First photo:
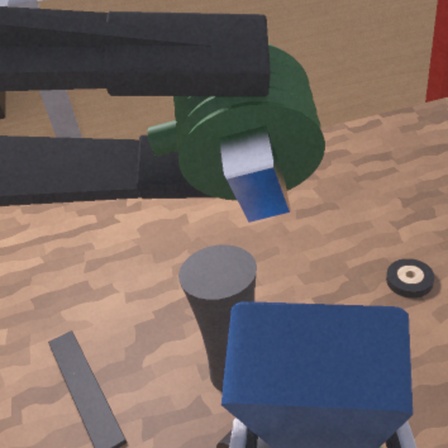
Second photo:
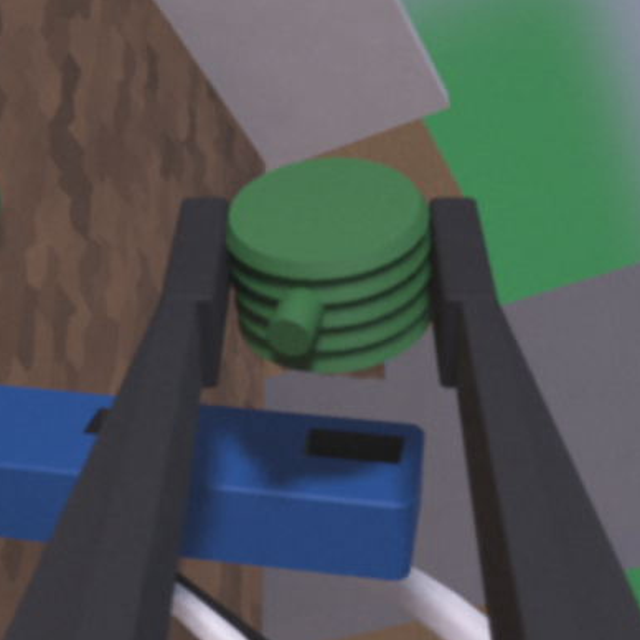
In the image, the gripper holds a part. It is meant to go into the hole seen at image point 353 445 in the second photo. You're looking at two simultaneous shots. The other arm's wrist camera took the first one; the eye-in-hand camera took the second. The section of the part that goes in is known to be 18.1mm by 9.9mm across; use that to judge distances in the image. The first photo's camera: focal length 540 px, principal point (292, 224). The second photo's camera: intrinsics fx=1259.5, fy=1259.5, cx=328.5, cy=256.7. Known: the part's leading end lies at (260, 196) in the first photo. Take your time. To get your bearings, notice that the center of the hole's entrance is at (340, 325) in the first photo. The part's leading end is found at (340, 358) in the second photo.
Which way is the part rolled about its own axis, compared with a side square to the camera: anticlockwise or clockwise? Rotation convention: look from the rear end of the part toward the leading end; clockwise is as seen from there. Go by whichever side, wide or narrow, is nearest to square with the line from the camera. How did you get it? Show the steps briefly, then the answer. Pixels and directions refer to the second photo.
Across its leading end, its midline runs from (291, 352) to (390, 363)
Square to the camera, that would run from (289, 363) to (391, 352)
So it's rolled about 19° clockwise
So: clockwise
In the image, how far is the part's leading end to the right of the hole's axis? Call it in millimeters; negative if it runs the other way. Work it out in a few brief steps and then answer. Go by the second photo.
Leading end at (340, 358), hole at (353, 445)
Gap along the axis ≈ 26.9 mm
Pushed straight in, it lands at (336, 494)
Its miss has a component of 15.6 px to the left
Scale that way ≈ 5.49 px/mm
Offset = 15.6 / 5.49 = 2.8 mm
So: -2.8
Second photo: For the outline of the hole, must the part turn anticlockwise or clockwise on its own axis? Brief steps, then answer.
Across its leading end, its midline runs from (291, 352) to (390, 363)
Matched to the hole, that would run from (289, 356) to (391, 359)
So it's rolled about 7° clockwise
So: anticlockwise
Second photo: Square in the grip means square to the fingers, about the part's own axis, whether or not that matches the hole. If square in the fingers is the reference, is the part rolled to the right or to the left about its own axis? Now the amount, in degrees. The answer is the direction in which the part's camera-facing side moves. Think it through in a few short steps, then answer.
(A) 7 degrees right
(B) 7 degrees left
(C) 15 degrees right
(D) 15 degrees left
Across its leading end, its midline runs from (291, 352) to (390, 363)
Square in the fingers, that would run from (289, 361) to (391, 354)
So it's rolled about 15° to the left
So: D
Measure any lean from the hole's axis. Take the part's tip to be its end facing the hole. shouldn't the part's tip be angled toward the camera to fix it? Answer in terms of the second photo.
yes
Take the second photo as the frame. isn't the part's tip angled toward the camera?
no
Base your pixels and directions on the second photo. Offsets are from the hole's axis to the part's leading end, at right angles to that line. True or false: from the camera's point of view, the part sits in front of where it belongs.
True
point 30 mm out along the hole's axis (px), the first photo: (342, 183)
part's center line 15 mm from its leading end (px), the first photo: (250, 141)
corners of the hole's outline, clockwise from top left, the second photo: (309, 427), (405, 436), (399, 464), (300, 454)
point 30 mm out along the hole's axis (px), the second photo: (358, 300)
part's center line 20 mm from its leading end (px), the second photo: (330, 261)
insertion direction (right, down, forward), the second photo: [-0.02, 0.92, 0.38]
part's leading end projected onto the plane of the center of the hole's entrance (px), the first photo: (248, 323)
